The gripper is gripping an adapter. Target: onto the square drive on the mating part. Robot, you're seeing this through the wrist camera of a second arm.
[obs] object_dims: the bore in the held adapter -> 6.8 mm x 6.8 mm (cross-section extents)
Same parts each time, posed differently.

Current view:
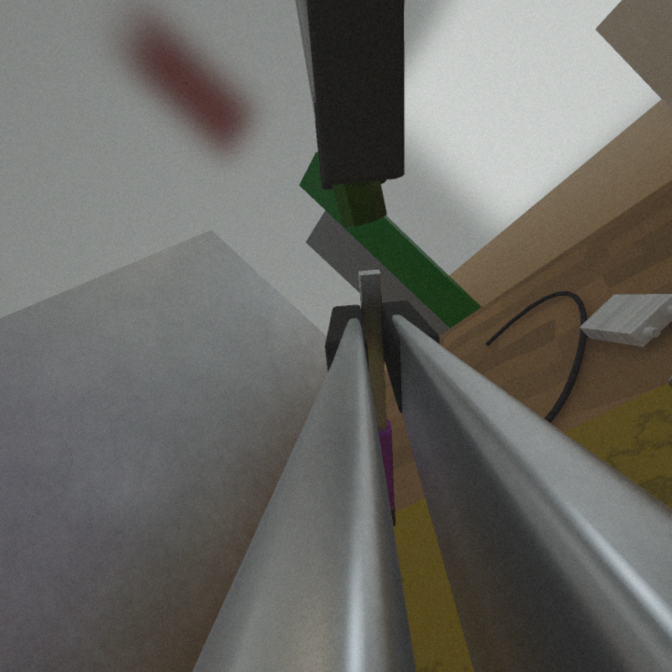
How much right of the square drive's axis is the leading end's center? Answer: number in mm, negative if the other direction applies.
0
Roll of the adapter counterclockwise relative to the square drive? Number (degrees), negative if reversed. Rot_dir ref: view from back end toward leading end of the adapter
-1
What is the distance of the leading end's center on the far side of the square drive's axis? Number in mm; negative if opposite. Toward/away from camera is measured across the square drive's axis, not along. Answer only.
4
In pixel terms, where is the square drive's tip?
(369, 272)
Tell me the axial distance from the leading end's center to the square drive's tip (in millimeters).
14

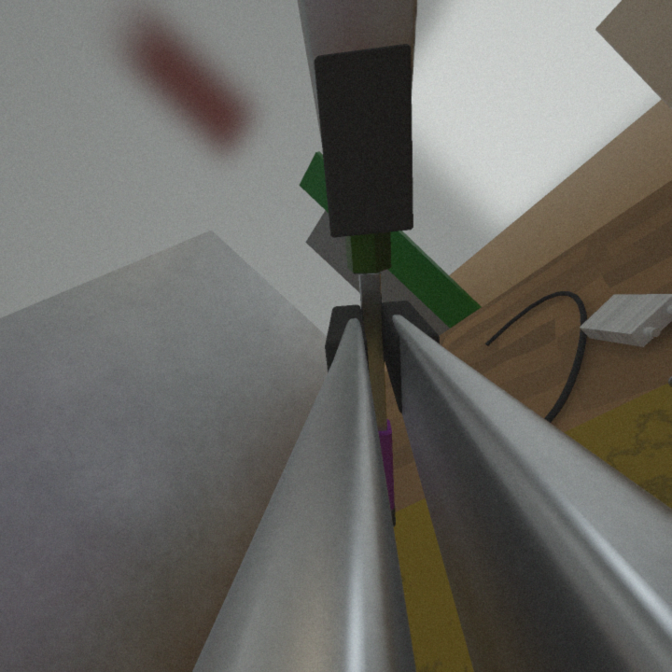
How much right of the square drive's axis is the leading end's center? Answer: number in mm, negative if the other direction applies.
0
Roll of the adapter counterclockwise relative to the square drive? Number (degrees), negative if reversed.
-17
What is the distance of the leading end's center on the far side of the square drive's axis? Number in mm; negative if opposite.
0
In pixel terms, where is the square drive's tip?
(369, 272)
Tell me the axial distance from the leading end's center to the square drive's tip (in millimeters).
1

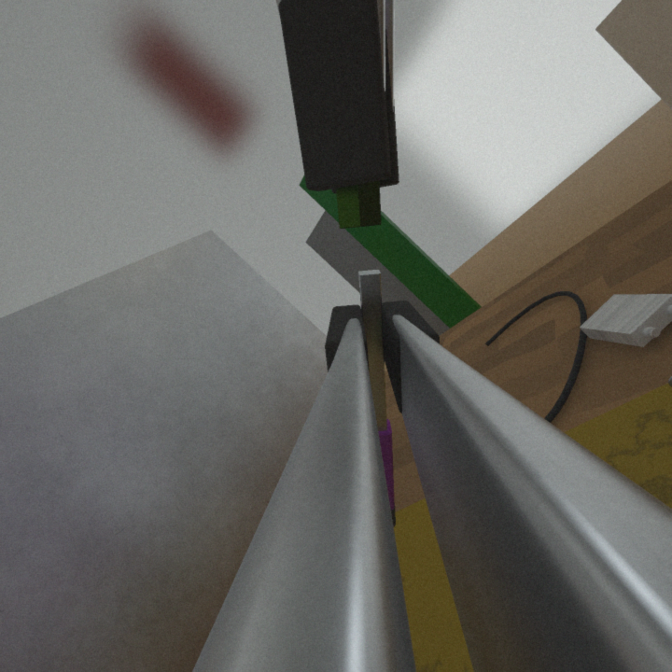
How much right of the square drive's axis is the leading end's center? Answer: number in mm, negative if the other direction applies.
-2
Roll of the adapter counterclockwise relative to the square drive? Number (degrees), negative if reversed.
-32
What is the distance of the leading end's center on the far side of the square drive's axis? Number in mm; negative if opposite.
0
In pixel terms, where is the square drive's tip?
(369, 272)
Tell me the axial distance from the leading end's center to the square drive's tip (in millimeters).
13

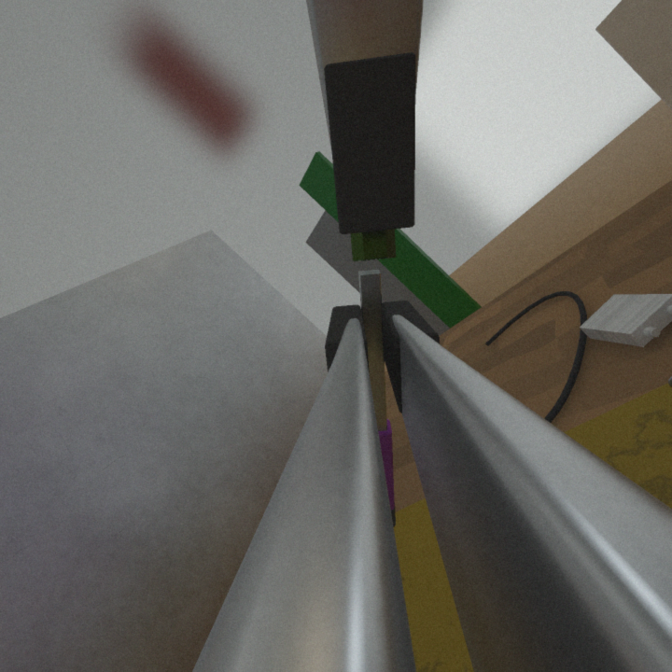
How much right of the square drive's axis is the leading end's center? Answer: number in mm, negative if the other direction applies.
2
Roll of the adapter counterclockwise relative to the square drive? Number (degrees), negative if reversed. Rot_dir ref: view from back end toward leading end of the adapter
0
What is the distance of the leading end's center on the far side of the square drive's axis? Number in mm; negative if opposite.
4
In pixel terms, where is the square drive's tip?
(369, 272)
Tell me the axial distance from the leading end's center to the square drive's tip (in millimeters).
3

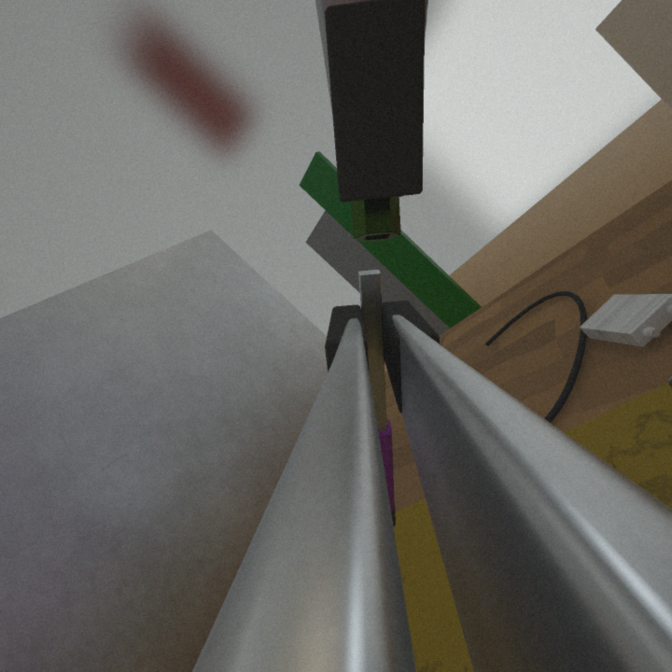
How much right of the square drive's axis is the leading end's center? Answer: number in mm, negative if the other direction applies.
3
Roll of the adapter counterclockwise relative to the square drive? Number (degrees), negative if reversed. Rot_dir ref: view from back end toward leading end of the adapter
0
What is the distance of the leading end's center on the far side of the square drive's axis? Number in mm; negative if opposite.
-2
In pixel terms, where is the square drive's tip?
(369, 272)
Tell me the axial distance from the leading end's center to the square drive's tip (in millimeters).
10

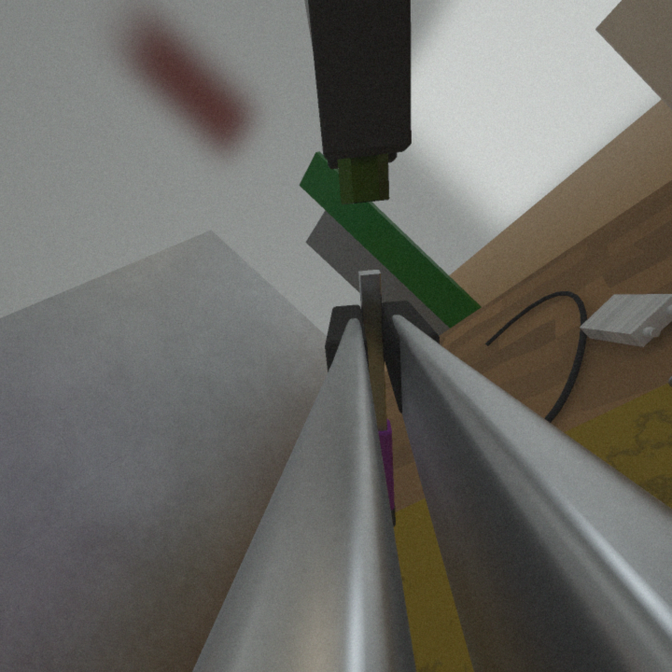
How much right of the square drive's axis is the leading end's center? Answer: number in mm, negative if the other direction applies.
0
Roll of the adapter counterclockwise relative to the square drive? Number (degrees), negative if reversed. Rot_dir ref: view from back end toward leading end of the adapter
0
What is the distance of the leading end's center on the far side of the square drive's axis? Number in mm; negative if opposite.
0
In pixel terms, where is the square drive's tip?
(369, 272)
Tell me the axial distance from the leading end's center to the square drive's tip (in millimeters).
20

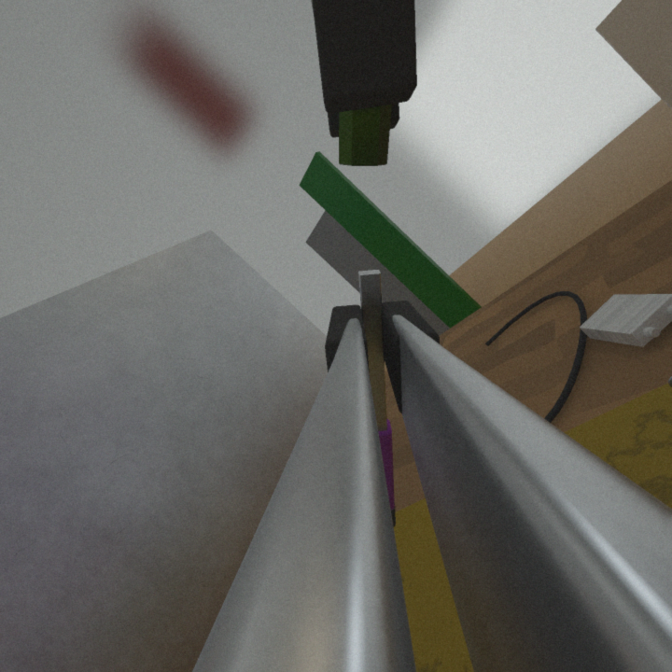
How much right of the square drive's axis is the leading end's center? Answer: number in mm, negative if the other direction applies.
0
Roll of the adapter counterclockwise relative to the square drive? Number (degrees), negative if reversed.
0
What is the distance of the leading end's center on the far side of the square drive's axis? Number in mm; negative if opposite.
4
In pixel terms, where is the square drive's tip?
(369, 272)
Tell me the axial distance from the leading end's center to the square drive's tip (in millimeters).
29

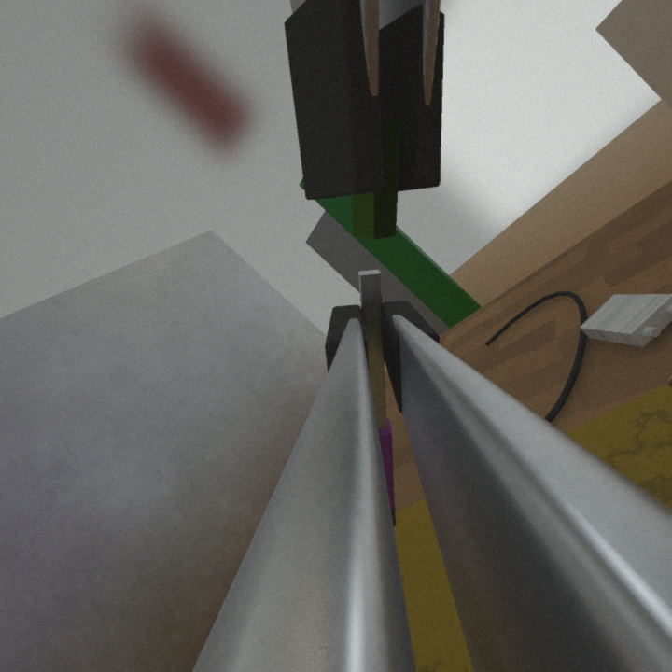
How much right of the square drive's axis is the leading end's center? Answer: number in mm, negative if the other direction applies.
2
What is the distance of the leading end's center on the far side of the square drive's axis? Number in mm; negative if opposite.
-2
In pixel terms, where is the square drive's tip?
(369, 272)
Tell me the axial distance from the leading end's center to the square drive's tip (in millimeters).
11
